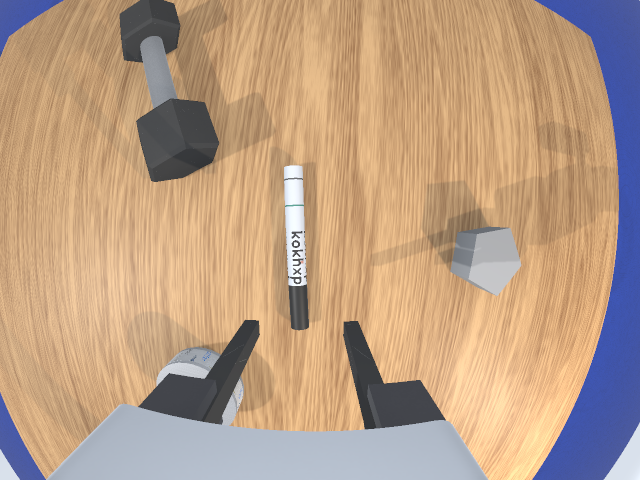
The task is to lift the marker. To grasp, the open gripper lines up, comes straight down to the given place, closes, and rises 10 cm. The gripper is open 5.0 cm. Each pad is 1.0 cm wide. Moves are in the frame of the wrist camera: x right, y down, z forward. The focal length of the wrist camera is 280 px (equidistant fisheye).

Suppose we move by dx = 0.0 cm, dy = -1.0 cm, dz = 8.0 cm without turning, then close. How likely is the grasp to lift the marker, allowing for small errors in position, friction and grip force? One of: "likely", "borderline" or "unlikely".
borderline

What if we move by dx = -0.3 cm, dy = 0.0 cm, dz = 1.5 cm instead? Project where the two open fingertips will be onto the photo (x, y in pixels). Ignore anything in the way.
[260, 320] and [337, 321]

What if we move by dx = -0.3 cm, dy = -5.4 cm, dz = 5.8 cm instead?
[270, 237] and [334, 238]
